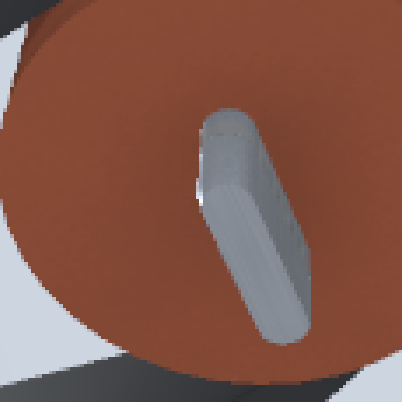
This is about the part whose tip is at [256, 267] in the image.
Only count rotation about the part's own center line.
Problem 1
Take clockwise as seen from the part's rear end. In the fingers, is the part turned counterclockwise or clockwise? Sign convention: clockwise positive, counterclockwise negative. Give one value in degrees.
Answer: -14
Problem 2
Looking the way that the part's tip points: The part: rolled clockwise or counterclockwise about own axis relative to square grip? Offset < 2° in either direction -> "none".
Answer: counterclockwise
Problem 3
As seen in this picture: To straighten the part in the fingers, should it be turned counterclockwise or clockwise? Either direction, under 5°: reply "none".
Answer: counterclockwise
